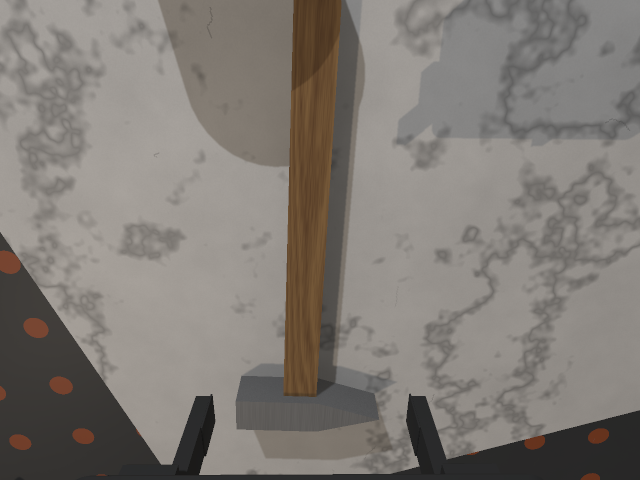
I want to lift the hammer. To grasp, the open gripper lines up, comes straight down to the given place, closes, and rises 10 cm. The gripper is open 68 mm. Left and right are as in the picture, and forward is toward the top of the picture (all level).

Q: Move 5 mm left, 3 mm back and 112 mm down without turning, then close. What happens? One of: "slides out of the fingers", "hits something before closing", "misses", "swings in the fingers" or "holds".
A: misses

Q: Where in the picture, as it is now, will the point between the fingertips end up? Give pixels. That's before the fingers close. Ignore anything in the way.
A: (303, 270)

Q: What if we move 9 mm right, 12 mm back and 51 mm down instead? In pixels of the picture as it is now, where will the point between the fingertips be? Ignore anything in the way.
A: (330, 345)

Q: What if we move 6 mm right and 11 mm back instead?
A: (328, 430)
